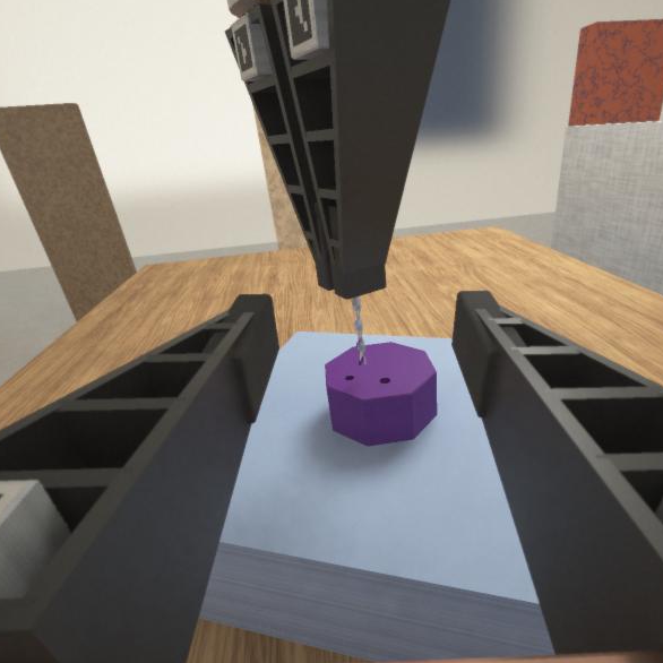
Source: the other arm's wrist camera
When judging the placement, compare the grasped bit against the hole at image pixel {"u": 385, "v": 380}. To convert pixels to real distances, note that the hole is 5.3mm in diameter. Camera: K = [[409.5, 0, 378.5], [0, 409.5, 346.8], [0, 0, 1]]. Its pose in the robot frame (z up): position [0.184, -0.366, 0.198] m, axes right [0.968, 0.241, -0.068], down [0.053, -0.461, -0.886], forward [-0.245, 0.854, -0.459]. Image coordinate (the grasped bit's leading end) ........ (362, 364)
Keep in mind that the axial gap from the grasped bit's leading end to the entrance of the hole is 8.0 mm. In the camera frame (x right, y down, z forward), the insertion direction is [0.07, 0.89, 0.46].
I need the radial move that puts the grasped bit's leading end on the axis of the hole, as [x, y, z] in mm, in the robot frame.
[10.6, -0.5, 0.0]
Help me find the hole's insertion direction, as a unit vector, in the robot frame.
[0.00, 0.00, -1.00]
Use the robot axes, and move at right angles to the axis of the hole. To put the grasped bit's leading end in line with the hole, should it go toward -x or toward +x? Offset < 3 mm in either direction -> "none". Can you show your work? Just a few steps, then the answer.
Move to the right ≈ 10.0 mm, along [0.96, 0.30, 0.00]
Move further from the camera ≈ -3.6 mm, along [-0.30, 0.96, 0.00]
x: 10.0 × 0.96 + -3.6 × -0.3 = 10.7 mm
Answer: +x
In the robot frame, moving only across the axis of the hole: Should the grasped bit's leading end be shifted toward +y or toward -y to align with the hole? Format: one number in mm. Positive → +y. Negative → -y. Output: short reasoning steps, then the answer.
Move to the right ≈ 10.0 mm, along [0.96, 0.30, 0.00]
Move further from the camera ≈ -3.6 mm, along [-0.30, 0.96, 0.00]
y: 10.0 × 0.3 + -3.6 × 0.96 = -0.5 mm
Answer: -0.5
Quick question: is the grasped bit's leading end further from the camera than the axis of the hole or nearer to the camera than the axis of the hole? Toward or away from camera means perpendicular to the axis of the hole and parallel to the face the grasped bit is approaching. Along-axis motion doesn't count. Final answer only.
further
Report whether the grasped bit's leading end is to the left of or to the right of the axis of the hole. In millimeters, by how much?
left, 10.0 mm
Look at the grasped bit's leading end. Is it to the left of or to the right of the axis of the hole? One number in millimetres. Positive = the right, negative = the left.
-10.0
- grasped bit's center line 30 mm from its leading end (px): (356, 305)
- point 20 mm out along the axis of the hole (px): (382, 343)
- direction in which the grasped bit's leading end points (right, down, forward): [0.07, 0.89, 0.46]
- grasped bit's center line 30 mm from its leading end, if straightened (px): (356, 305)
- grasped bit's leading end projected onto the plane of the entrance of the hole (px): (364, 378)
